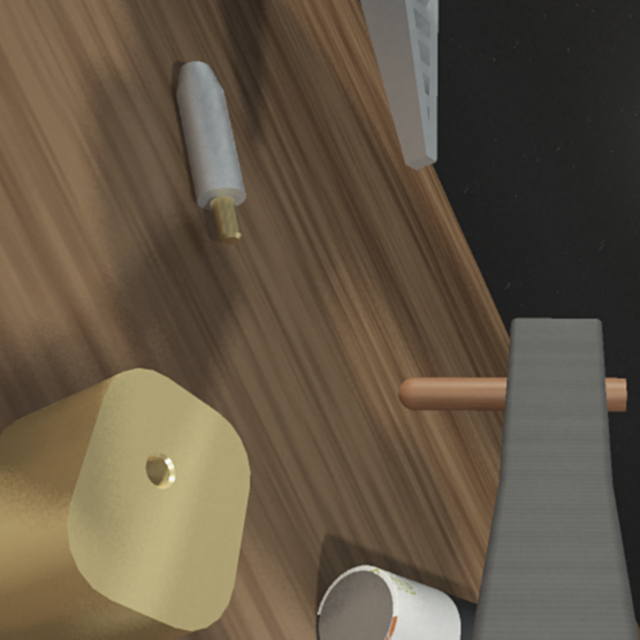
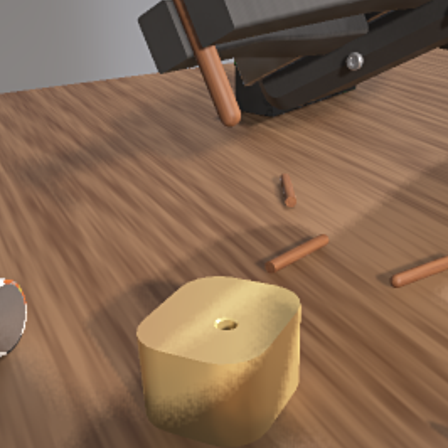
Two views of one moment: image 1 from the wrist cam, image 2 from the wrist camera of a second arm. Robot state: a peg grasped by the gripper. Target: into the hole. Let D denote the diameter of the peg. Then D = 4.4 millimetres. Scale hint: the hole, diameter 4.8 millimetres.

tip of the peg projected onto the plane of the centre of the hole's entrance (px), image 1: x=148, y=493
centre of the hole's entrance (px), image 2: x=226, y=323
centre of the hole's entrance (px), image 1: x=160, y=470
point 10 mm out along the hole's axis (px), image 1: x=212, y=449
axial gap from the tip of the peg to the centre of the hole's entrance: 44 mm

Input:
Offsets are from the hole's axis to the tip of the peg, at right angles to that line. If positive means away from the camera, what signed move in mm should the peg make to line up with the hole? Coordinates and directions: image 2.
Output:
-3 mm

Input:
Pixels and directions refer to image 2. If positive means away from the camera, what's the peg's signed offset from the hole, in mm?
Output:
+3 mm
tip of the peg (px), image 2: x=234, y=125

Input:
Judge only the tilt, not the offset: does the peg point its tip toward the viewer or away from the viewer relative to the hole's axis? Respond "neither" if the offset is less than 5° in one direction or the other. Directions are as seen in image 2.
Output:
toward

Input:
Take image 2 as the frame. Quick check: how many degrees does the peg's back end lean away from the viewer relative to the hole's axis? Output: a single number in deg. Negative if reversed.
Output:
18
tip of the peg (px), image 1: x=398, y=393
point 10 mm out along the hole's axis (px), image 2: x=225, y=284
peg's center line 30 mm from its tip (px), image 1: x=622, y=394
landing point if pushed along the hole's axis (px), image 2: x=239, y=315

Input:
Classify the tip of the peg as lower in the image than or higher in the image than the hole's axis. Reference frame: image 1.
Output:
lower
